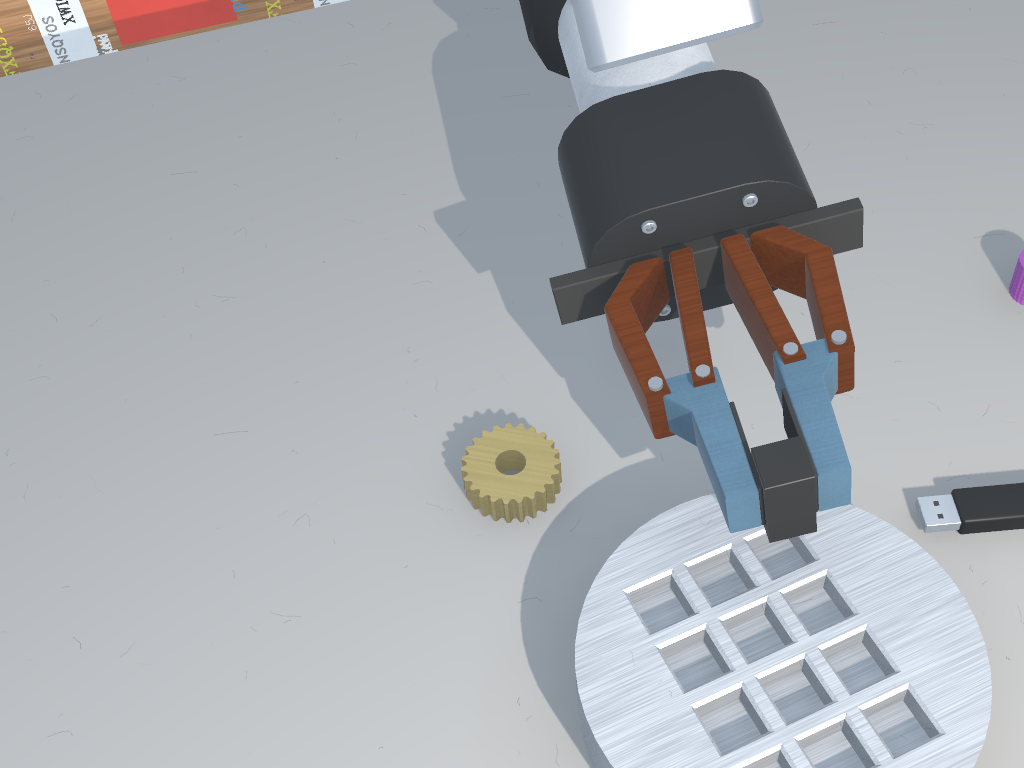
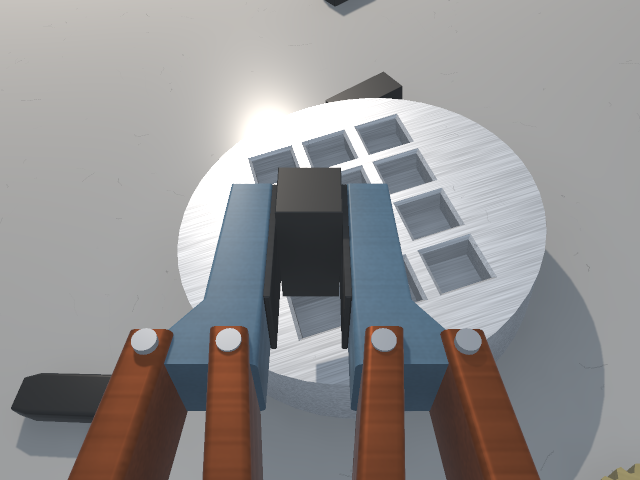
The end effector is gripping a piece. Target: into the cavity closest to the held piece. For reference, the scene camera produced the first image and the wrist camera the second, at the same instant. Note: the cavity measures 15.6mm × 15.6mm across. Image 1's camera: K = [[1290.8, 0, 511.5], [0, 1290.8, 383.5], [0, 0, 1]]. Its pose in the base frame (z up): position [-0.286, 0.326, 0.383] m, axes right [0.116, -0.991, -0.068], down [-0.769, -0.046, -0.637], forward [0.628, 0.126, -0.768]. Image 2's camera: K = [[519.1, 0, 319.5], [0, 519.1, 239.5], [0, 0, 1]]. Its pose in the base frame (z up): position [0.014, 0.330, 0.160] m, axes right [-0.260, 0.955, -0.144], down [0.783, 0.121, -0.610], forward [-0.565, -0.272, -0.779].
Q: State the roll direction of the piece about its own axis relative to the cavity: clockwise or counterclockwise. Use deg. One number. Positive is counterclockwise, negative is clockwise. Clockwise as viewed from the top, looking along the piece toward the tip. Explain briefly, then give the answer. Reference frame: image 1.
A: Across its tip, its midline runs from (762, 523) to (809, 511)
Matched to the cavity, that would run from (765, 528) to (807, 506)
So it's rolled about 15° clockwise
Answer: -15
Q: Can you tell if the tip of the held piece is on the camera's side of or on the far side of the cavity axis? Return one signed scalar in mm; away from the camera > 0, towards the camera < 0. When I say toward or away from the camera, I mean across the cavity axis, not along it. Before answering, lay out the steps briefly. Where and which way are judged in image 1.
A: Image 1: tip at (786, 517), cavity at (781, 548)
Image 2: tip at (311, 274), cavity at (320, 306)
Let g be the gap along the axis, d the offset away from image 1's camera, and s the offset to the right in image 1
s ≈ -0.1 mm
In image 1 it looks 9.7 mm out along the axis: 0.54 g + 0.84 d = 9.7
In image 2 it looks 9.0 mm out along the axis: 0.53 g - 0.67 d + 0.52 s = 9.0
Solving: g = 17.5 mm, d = 0.3 mm
Answer: 0.3
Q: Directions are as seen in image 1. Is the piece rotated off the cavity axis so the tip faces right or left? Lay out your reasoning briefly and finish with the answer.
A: Tip at (786, 517)
30 mm back along its center line: (782, 466)
If it were straight, that would be at (796, 459)
The difference has a component of 12.1 px left
At about 3.52 px/mm, that's 12.1 / 3.52 = 3.4 mm
Its top leans asin(3.4 / 30) = 7° that way, so its tip points right
Answer: right
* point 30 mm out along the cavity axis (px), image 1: (790, 494)
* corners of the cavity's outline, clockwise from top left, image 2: (289, 293), (337, 278), (352, 320), (301, 336)
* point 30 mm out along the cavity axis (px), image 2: (303, 246)
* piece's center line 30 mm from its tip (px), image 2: (309, 196)
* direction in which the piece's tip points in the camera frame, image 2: [0.00, 0.65, 0.76]
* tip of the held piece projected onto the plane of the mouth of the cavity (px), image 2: (320, 307)
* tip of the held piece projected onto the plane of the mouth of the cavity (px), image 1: (781, 548)
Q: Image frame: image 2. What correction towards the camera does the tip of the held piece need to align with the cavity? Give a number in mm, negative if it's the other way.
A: -0.2
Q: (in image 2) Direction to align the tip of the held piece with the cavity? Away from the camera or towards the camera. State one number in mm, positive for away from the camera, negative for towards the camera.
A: 0.2
